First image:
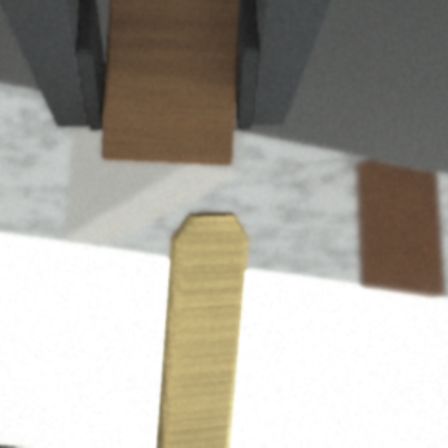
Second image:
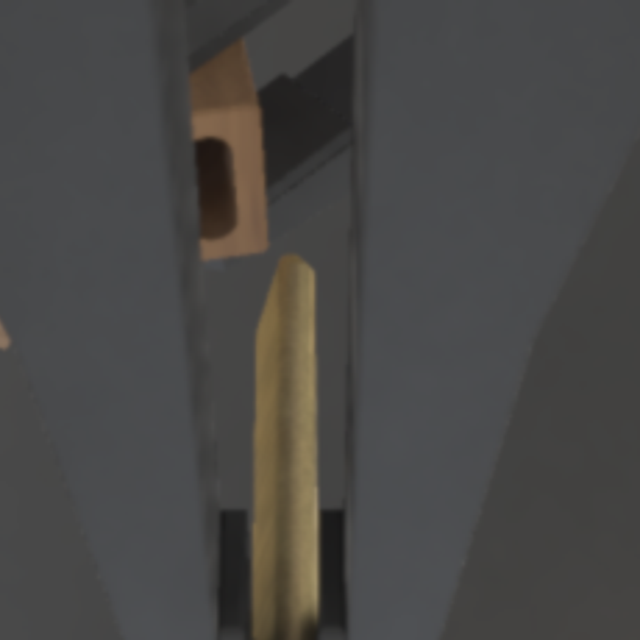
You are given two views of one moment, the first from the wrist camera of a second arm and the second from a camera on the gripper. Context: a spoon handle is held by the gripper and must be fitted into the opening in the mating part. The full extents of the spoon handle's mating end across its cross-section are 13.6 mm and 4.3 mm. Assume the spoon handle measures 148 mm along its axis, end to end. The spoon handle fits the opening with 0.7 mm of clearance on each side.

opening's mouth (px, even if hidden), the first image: x=164, y=161
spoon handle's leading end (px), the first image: x=211, y=213
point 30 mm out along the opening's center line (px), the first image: x=155, y=339
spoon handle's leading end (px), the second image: x=284, y=280
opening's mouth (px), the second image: x=210, y=190
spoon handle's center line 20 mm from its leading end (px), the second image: x=284, y=415
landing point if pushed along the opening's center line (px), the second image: x=274, y=232
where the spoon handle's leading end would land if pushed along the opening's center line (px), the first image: x=214, y=165
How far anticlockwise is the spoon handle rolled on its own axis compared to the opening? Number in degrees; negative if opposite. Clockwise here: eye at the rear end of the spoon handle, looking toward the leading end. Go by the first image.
-15.5
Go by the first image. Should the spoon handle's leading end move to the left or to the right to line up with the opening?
left
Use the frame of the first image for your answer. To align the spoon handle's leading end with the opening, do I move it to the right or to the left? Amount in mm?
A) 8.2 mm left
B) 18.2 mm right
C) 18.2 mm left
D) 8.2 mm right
A
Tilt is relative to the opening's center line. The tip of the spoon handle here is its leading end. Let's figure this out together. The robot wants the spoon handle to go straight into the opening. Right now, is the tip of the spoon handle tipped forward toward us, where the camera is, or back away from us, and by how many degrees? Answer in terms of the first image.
Forward toward us, 9.2 degrees.
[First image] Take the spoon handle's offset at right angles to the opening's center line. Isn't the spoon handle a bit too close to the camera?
Yes
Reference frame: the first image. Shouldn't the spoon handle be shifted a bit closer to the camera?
No
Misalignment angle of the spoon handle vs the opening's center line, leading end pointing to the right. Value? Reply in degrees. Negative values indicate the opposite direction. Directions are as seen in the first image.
1.4
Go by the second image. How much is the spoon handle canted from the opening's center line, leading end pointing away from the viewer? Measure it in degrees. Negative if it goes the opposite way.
1.3
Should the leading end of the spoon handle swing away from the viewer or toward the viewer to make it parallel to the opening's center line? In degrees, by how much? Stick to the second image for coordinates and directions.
1.3° toward
